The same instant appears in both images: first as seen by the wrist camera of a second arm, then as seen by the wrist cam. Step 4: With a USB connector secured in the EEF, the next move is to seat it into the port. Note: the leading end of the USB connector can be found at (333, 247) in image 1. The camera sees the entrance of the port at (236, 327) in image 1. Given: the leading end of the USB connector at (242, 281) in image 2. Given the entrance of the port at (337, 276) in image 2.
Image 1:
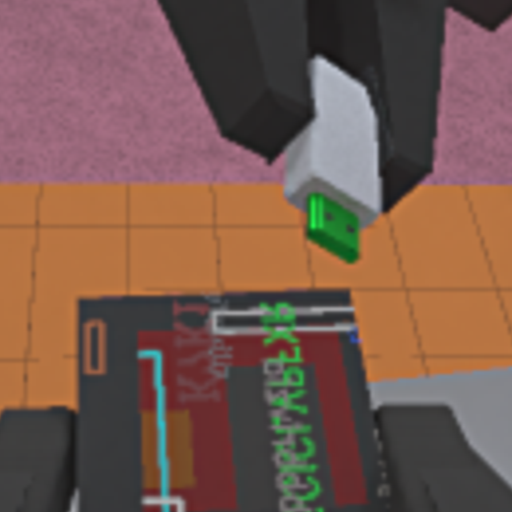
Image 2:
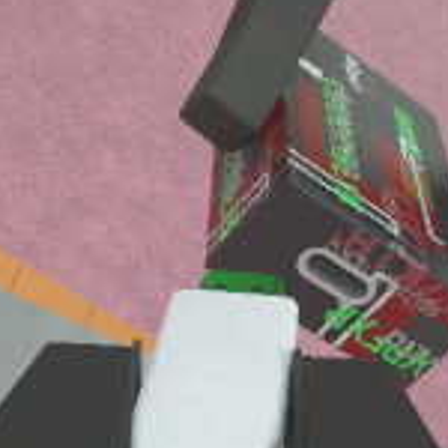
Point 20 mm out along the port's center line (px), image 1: (223, 206)
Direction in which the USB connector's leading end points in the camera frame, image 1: [-0.06, 0.72, -0.69]
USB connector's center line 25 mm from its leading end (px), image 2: (206, 441)
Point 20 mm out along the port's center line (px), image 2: (349, 392)
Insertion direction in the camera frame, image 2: [0.04, -0.58, 0.82]
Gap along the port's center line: 12 mm
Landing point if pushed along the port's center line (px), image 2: (244, 218)
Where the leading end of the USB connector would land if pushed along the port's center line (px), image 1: (347, 324)
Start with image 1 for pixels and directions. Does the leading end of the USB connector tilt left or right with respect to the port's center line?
Left
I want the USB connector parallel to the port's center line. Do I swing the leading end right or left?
Right
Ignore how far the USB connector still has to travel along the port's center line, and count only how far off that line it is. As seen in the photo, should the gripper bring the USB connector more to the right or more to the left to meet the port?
It should bring it more to the left.
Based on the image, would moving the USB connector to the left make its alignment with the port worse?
No
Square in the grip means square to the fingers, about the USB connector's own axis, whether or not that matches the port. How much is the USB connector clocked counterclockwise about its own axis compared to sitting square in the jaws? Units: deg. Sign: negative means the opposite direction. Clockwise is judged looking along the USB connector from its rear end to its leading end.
2.0
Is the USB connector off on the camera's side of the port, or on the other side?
the other side
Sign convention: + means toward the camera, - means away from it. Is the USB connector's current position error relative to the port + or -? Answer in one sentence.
The error is -.
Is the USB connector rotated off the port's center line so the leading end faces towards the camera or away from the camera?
Towards
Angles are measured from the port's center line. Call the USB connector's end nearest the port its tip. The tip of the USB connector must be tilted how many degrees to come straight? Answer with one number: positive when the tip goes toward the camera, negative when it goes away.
-1.7°
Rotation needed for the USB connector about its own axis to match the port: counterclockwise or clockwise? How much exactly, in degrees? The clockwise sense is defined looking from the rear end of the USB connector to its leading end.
Clockwise, 35.8°
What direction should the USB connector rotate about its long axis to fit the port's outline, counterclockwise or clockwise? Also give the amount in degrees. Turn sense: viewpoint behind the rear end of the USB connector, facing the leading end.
Clockwise, 35.8°
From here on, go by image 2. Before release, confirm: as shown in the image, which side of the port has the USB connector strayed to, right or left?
Left
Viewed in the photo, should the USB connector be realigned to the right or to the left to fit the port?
Right
